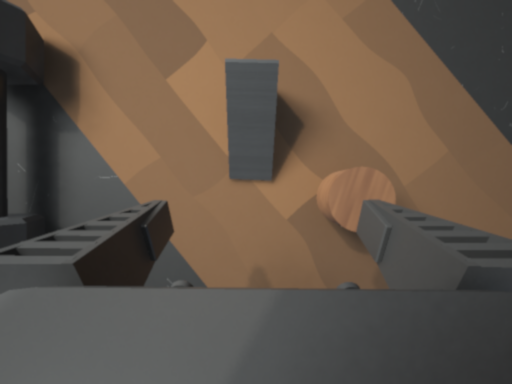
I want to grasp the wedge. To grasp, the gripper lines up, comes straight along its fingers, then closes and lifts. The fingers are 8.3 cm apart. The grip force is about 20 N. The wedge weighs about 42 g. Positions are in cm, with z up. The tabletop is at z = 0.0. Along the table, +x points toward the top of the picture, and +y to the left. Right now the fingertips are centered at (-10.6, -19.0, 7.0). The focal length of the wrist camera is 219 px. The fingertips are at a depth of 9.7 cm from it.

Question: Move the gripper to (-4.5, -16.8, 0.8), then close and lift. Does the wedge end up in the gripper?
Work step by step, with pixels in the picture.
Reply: Open fingertips: (176, 121) and (290, 119)
Their height above the table: 0.8 cm
Way in: clear.
The fingers overlap it by 1.6 cm from their tips.
Width at the pads: 3.1 cm
Once gripped, the pads press on it head-on.
Weight: about 42 g
Center of mass: (252, 115)
The pads can hold that.
Answer: Yes

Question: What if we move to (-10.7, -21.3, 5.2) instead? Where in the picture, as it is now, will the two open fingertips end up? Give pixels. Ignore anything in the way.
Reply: (228, 213) and (388, 212)

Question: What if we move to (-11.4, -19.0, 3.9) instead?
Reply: (194, 222) and (335, 222)
